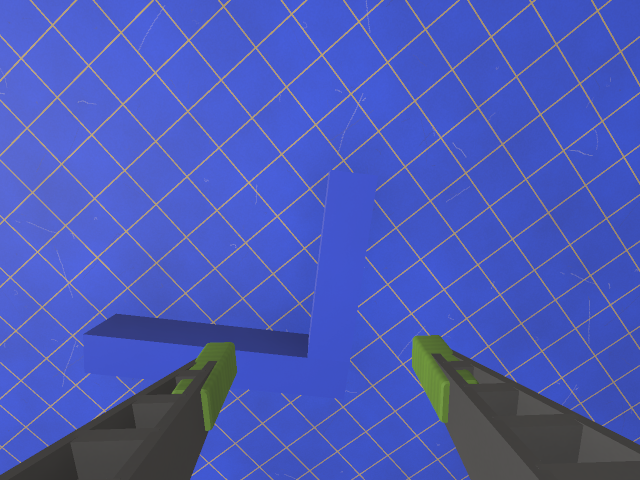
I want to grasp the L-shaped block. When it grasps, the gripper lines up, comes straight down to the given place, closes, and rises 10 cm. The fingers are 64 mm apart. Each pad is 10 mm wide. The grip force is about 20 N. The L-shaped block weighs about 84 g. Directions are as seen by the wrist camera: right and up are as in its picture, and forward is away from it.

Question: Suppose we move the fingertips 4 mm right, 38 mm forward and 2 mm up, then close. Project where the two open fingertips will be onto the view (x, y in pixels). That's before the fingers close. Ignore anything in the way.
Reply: [266, 322] and [395, 318]

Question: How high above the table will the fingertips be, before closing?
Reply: 12 mm

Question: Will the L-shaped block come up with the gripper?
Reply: Yes.

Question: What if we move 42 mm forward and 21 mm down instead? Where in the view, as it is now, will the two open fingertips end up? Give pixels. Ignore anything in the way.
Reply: [260, 364] and [385, 360]

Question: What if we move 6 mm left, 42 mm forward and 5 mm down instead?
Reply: [248, 333] and [373, 329]

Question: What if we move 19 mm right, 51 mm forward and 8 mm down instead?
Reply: [299, 333] and [416, 329]

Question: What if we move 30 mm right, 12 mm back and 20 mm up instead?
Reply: [317, 311] and [515, 305]

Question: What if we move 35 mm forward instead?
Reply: [257, 328] and [388, 323]
